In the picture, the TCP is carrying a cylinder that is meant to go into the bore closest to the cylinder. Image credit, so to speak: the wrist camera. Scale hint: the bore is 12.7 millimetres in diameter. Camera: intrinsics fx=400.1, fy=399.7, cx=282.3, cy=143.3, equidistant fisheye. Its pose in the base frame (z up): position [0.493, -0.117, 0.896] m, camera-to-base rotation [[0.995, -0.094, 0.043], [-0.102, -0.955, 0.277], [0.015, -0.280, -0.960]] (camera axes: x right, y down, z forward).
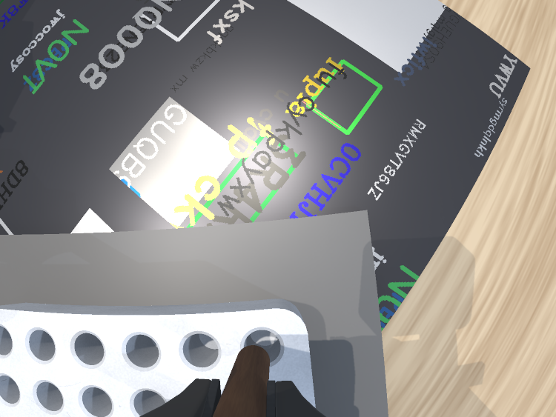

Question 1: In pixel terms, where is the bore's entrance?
(262, 347)
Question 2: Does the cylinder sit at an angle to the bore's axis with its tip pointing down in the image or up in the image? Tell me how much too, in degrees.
0°
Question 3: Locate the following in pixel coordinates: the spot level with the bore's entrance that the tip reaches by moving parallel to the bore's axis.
(254, 353)
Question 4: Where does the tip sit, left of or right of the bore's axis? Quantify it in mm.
2.5 mm left
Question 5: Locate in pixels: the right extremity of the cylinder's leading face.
(266, 359)
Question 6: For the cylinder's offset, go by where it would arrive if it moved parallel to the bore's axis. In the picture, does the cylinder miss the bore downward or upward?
It misses downward in the picture.
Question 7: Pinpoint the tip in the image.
(253, 359)
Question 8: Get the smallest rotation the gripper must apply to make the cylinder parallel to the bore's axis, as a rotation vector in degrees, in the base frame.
[0, 0, 0]
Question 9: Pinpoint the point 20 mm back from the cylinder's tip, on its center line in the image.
(249, 377)
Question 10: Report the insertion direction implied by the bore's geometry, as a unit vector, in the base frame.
[0.00, 0.00, -1.00]
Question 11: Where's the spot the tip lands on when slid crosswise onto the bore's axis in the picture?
(261, 353)
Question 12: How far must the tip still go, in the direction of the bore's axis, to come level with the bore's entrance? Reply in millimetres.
Hard to tell from nearly end-on: probably 5 to 20 mm. A side view would help.
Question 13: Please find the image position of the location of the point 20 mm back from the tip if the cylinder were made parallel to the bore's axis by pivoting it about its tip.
(249, 377)
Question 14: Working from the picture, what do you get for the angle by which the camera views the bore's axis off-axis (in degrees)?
13
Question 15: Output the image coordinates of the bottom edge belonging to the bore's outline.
(262, 365)
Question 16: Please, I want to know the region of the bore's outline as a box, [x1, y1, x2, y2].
[243, 330, 280, 365]
